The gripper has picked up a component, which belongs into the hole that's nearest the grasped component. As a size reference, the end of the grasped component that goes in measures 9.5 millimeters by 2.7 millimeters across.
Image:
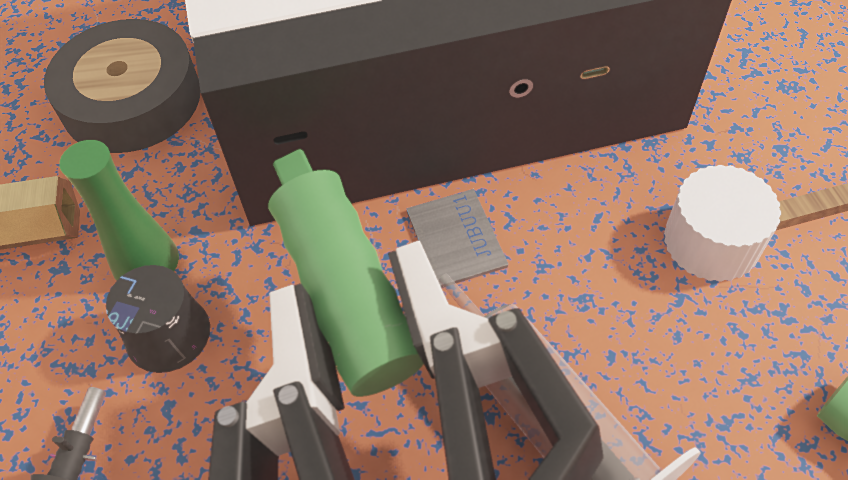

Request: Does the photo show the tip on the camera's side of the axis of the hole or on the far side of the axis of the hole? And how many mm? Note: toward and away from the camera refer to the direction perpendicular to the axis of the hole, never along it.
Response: 0.2 mm to the far side

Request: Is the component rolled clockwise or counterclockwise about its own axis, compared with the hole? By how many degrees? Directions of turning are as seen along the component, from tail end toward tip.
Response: 9.9 degrees counterclockwise

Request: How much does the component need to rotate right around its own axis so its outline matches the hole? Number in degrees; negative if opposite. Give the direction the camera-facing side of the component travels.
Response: +9.9

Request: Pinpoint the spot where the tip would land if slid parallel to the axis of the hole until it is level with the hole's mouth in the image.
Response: (284, 139)

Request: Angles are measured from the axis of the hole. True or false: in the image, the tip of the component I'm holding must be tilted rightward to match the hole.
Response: True

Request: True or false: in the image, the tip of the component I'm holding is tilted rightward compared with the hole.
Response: False

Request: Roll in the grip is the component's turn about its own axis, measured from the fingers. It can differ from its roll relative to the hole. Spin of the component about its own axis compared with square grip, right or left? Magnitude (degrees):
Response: 0.9 degrees right

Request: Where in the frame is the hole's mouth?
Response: (290, 137)

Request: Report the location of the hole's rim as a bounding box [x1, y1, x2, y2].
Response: [273, 131, 307, 144]

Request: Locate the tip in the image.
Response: (288, 157)

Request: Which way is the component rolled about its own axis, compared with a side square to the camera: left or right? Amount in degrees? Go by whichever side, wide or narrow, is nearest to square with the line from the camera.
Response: 3.7 degrees left

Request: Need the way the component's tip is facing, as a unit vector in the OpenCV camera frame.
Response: [-0.41, -0.76, 0.50]
